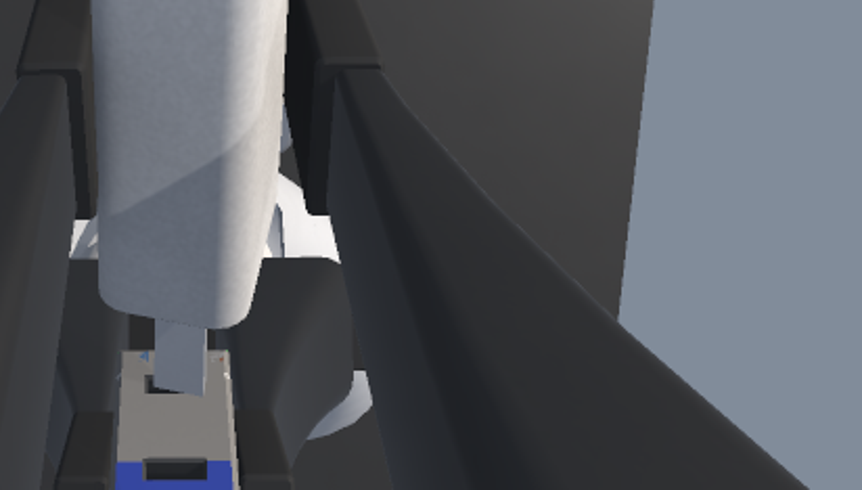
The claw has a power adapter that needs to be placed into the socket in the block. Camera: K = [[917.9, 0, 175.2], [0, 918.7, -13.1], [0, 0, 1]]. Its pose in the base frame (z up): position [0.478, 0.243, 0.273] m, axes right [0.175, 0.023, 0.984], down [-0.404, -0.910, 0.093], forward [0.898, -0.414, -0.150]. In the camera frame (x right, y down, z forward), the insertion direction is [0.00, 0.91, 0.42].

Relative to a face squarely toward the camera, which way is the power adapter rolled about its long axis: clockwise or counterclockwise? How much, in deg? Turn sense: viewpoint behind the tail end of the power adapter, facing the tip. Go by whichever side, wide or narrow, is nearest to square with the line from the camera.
Clockwise, 12°
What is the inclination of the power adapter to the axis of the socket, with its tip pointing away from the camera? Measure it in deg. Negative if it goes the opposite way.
-2
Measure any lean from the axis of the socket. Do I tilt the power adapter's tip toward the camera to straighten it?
No.
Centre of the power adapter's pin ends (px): (191, 352)
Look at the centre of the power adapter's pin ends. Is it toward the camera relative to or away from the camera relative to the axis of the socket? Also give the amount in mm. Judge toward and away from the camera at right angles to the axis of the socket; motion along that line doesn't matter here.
Away, 6.9 mm
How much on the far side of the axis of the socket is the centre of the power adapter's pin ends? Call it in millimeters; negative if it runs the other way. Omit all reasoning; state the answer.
6.9
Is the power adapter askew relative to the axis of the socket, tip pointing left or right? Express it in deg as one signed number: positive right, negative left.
-1
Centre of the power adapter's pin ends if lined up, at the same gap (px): (174, 395)
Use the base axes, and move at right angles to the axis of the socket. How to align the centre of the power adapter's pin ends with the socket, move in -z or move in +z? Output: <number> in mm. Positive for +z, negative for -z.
-1.0
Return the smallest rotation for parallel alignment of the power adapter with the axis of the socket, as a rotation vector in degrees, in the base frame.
[-1, 0, 2]
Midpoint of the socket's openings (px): (174, 424)
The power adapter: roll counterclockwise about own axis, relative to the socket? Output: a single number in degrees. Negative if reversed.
-15
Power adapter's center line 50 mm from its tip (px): (199, 10)
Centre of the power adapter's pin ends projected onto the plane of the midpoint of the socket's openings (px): (191, 380)
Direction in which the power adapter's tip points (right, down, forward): [-0.01, 0.92, 0.40]
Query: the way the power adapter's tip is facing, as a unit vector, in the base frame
[-0.02, -1.00, 0.01]
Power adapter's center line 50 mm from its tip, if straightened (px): (193, 16)
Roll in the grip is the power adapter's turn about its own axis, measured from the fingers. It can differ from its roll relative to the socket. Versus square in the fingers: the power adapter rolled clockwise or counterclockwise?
Clockwise
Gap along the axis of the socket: 5.2 mm
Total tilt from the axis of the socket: 2°
